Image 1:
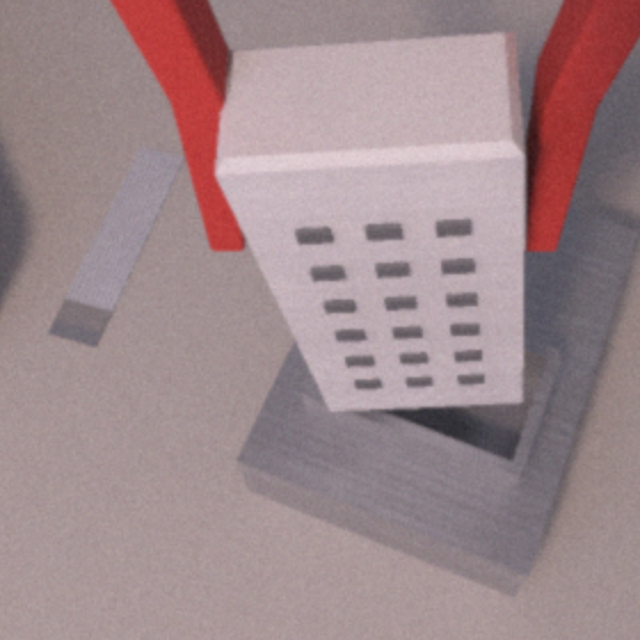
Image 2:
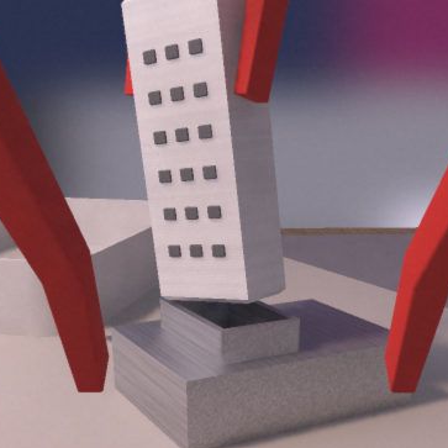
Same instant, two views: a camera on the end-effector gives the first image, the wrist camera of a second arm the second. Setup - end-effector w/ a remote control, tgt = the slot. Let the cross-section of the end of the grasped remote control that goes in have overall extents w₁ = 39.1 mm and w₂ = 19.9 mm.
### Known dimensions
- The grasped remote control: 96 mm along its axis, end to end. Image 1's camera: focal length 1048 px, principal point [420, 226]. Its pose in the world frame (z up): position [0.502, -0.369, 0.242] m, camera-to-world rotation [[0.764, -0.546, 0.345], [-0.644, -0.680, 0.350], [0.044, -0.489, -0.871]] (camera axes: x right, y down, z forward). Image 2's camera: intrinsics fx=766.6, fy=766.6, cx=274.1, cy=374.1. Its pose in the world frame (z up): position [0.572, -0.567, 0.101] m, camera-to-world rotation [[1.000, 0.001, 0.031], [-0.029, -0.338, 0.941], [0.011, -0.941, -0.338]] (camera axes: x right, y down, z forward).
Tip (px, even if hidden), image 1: [425, 363]
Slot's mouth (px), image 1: [433, 371]
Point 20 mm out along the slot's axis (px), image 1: [438, 333]
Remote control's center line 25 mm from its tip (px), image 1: [415, 315]
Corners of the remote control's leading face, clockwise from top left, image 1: [340, 330], [509, 322], [514, 398], [338, 406]
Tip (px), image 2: [222, 296]
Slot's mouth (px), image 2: [226, 308]
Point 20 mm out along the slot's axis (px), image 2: [226, 249]
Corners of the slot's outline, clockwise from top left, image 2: [168, 298], [229, 290], [290, 318], [223, 328]
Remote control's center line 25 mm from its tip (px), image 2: [214, 221]
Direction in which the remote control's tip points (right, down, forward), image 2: [0.09, 0.96, 0.27]
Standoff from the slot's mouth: 0.37 cm
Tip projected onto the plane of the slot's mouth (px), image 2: [223, 306]
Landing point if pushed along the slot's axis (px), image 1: [424, 370]
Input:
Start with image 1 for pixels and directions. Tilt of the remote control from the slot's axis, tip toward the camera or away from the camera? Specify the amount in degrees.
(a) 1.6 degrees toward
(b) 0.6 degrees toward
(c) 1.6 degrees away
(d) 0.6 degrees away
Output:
c
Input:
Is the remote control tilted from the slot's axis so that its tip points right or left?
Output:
Right
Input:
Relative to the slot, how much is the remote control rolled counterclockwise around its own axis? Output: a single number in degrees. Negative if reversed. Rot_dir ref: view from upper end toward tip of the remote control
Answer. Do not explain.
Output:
22.0
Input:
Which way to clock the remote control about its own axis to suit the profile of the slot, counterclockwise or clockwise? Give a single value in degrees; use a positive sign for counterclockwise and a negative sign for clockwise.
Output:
-22.0
